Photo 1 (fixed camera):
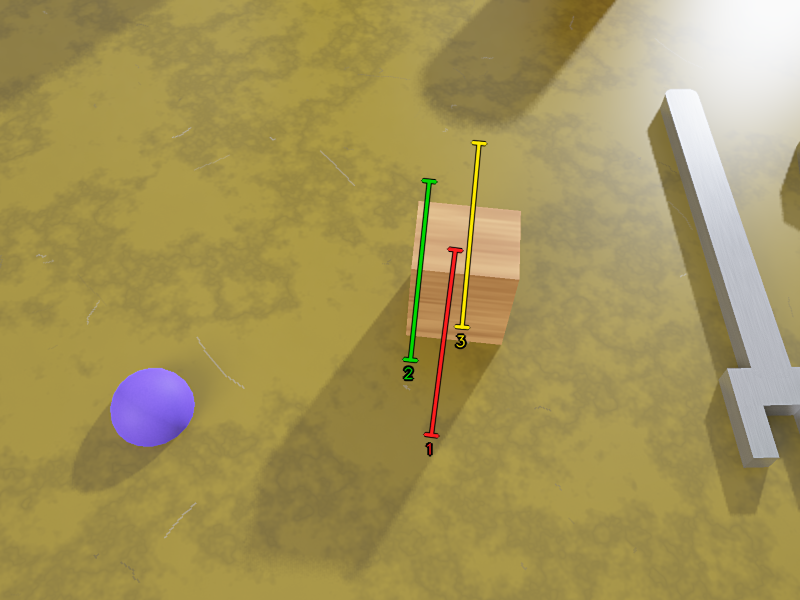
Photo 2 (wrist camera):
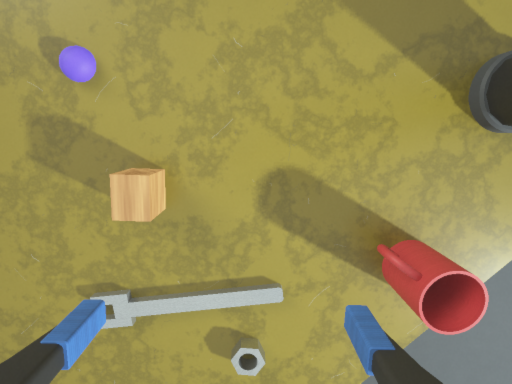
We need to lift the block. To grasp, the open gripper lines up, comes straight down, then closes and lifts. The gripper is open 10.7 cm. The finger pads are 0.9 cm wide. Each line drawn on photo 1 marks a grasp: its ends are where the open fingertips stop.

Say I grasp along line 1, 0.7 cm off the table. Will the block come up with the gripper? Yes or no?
Yes
